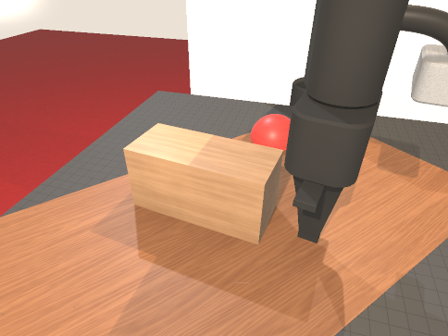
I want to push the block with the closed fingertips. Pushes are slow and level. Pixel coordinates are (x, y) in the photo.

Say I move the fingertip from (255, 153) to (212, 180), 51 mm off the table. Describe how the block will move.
It slides, and turns clockwise by about 30° (seen from above).
